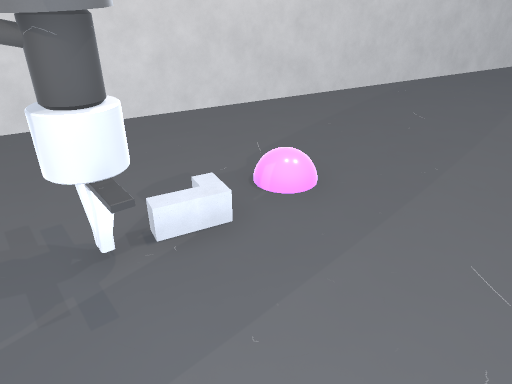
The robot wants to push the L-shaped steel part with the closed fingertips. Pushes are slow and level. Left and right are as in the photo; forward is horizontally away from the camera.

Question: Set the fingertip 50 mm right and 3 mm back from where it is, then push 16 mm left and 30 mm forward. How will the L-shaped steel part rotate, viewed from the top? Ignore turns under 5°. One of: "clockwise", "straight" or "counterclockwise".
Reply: clockwise
